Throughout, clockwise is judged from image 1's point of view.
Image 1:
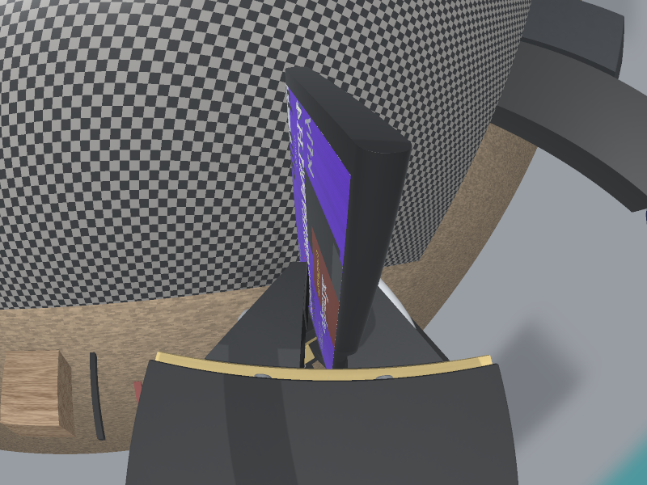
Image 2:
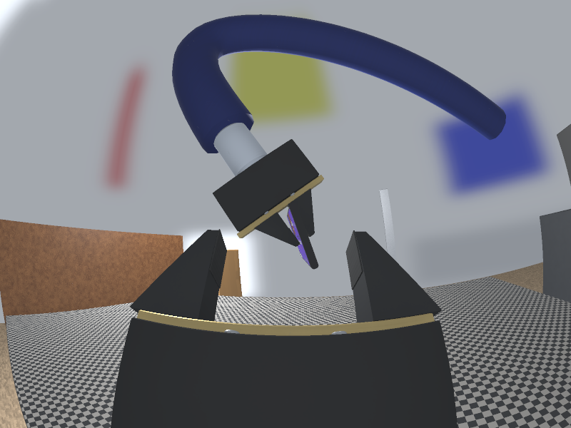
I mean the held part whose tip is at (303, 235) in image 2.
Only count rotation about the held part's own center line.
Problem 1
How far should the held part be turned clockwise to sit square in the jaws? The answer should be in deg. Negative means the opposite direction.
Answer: +16
